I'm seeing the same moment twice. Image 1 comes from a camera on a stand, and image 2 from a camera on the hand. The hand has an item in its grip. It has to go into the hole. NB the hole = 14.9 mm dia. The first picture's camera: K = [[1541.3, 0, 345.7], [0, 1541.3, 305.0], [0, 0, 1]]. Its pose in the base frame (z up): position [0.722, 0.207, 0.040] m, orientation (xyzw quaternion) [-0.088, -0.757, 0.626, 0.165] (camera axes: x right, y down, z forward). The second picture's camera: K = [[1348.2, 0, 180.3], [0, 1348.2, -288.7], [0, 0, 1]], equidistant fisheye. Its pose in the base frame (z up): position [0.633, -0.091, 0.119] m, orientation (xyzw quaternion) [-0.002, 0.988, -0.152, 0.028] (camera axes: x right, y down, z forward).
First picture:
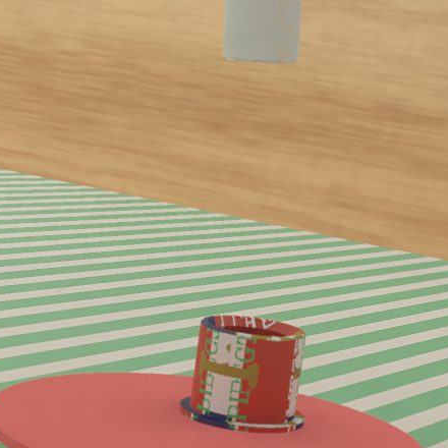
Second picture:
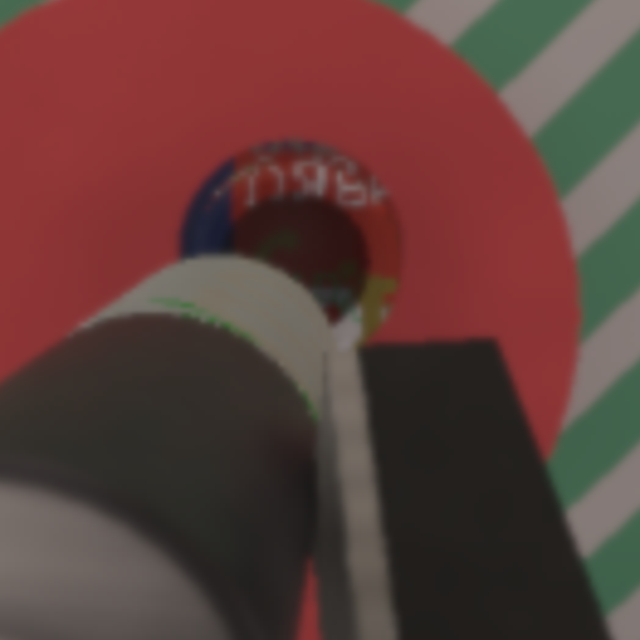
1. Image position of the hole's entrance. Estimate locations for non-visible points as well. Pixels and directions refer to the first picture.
(253, 326)
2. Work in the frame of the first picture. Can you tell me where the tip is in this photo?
(260, 60)
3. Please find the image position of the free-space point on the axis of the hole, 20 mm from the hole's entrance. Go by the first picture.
(267, 225)
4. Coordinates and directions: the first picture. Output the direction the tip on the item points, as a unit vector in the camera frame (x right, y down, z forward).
[-0.06, 0.98, 0.20]
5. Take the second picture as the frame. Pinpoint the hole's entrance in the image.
(295, 266)
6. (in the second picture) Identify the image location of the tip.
(221, 368)
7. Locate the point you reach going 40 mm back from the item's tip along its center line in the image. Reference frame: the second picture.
(79, 587)
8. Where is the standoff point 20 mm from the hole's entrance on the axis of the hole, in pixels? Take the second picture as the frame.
(302, 291)
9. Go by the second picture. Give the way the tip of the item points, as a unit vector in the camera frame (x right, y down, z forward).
[0.14, 0.29, 0.95]
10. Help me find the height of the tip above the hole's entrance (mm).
51 mm
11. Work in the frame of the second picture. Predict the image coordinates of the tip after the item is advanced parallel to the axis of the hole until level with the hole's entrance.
(234, 275)
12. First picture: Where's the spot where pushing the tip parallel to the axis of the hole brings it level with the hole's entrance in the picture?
(226, 325)
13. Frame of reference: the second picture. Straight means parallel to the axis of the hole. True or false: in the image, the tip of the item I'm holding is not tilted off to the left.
True
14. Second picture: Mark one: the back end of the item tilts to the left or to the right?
left
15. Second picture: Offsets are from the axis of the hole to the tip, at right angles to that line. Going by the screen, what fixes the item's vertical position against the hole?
Bring it higher
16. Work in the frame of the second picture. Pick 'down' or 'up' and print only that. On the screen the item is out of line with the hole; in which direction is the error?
down
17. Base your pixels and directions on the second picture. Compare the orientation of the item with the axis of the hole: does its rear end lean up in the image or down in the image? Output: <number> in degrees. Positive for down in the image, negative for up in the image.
+0.5
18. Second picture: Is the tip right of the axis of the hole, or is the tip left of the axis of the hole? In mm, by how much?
left, 6 mm
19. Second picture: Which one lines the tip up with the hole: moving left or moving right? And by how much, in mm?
right, 6 mm
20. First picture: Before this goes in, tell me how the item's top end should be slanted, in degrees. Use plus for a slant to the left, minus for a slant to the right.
-4.6°
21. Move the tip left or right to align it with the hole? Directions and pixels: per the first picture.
right
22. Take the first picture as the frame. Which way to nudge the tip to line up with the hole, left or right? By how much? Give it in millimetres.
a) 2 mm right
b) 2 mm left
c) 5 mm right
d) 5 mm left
c
